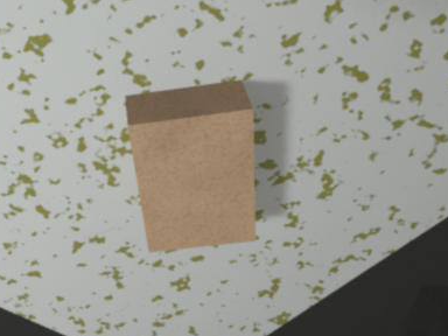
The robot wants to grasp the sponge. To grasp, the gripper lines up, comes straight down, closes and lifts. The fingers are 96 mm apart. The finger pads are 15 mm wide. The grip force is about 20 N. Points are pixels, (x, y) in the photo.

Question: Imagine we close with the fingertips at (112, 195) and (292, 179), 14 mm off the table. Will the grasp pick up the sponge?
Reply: Yes.
